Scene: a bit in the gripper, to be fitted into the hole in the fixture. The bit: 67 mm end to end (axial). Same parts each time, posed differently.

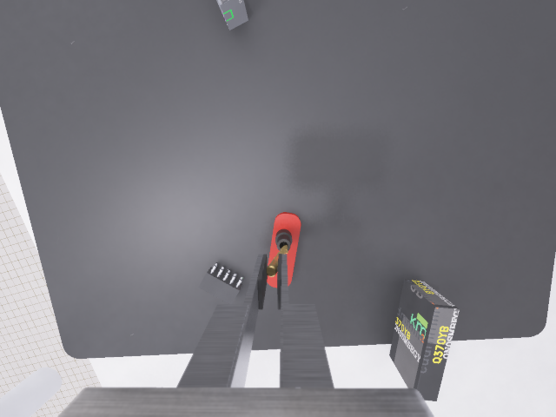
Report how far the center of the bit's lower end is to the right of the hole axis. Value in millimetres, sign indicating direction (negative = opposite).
1.9
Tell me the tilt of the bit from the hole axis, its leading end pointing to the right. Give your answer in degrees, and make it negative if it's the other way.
9
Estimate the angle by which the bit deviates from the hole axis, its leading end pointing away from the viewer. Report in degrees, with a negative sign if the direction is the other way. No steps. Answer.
5
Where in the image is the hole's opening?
(283, 245)
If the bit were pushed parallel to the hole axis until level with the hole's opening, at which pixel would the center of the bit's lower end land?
(285, 248)

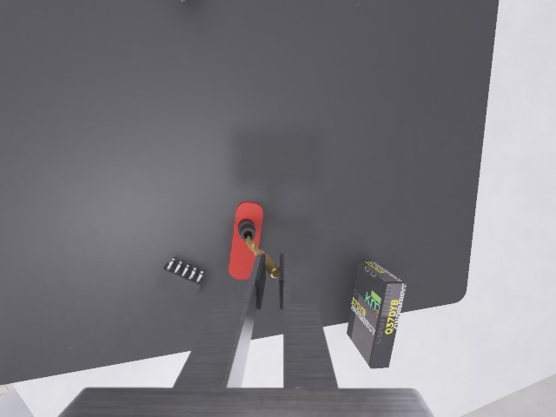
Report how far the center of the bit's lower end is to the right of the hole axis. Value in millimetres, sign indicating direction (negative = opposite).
-0.9
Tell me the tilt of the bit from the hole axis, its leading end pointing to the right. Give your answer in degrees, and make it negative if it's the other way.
-12
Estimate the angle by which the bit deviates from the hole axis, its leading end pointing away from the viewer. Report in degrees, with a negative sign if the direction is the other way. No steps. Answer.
-6
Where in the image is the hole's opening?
(248, 235)
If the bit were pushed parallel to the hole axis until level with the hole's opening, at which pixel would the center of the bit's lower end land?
(248, 239)
